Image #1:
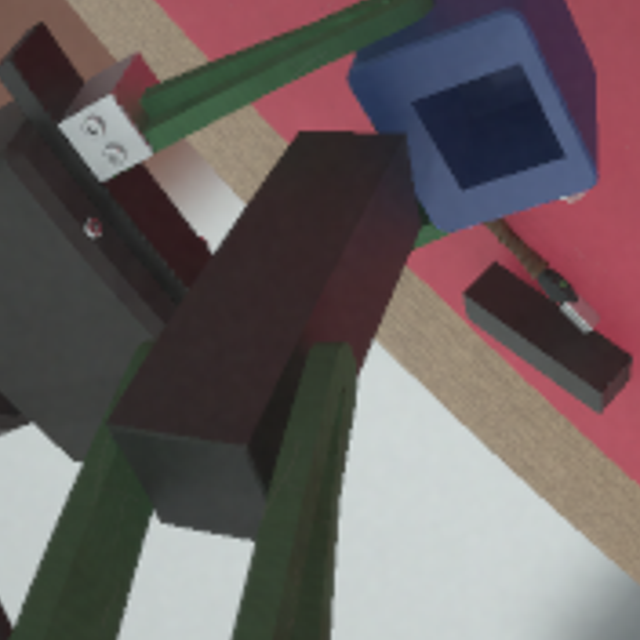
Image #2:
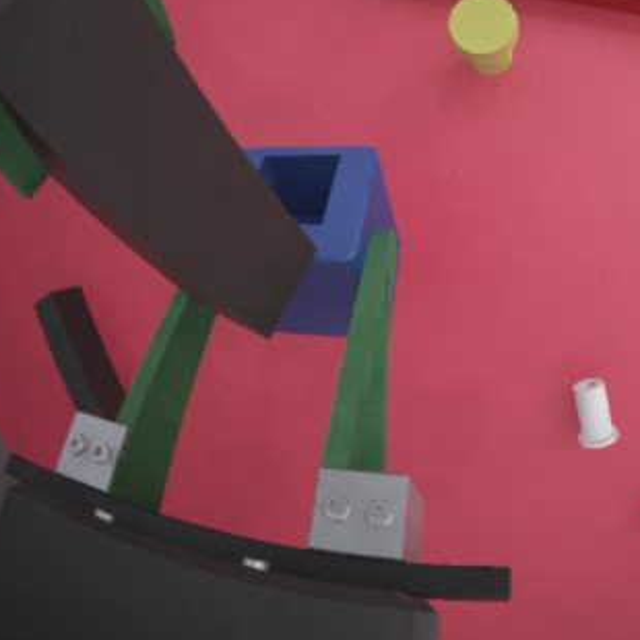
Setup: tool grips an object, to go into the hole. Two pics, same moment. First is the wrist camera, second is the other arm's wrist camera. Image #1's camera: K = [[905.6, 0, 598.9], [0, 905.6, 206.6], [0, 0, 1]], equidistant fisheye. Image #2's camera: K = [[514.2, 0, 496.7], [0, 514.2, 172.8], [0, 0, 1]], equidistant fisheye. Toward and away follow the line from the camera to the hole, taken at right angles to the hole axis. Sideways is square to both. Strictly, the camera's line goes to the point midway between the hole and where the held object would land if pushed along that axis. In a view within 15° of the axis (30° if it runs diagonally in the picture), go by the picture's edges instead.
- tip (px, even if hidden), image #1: [361, 179]
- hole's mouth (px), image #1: [489, 129]
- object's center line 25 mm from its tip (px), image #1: [321, 250]
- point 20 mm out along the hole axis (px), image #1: [481, 189]
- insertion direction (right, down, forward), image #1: [-0.02, -0.62, 0.78]
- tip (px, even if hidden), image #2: [256, 278]
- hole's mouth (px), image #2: [290, 187]
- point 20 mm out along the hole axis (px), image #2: [267, 134]
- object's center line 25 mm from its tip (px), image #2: [198, 221]
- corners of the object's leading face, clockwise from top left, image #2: [247, 226], [315, 251], [270, 338], [202, 303]
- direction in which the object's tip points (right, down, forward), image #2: [0.11, 0.60, 0.79]
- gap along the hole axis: 2.3 mm
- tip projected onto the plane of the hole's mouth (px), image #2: [260, 283]
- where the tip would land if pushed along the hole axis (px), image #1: [363, 172]
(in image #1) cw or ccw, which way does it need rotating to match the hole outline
ccw
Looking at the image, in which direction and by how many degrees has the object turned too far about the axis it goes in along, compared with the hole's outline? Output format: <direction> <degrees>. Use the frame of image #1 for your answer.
clockwise 19.3
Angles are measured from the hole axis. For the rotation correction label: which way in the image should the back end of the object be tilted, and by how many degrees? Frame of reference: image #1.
Right, 7.7°
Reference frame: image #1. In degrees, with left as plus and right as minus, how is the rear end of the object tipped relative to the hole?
+7.7°
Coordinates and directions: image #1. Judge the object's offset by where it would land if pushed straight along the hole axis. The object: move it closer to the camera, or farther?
Closer
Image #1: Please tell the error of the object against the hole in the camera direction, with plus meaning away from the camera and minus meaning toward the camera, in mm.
+18.2 mm
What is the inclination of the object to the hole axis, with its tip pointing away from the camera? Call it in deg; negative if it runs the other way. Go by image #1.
1.7
